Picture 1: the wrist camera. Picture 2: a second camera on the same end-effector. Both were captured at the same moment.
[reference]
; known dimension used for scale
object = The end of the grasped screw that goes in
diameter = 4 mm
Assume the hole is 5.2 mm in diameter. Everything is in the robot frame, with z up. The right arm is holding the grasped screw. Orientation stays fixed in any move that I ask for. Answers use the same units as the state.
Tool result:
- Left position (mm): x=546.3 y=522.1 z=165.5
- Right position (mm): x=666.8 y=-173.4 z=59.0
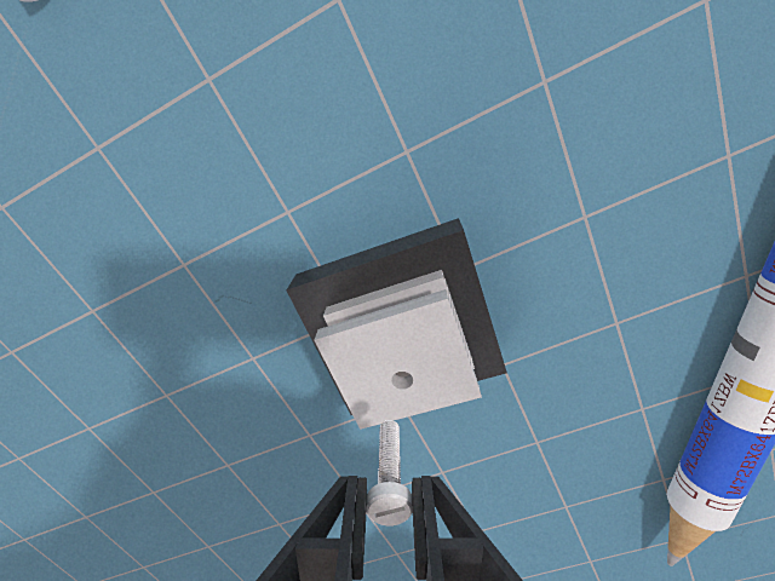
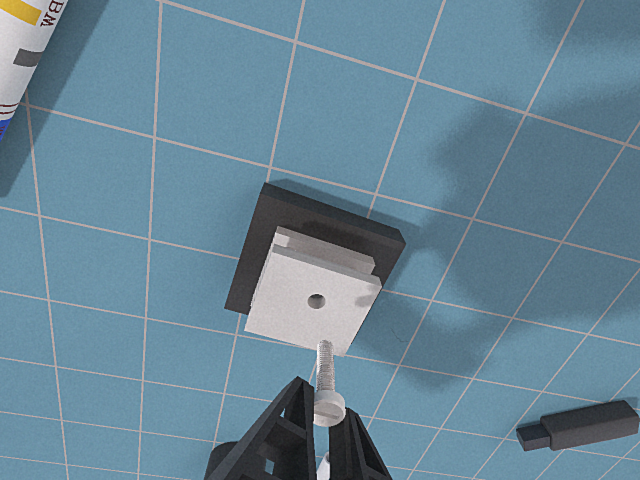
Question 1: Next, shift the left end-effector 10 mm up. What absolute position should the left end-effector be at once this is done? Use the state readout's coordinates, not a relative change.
x=546.3 y=522.1 z=175.5
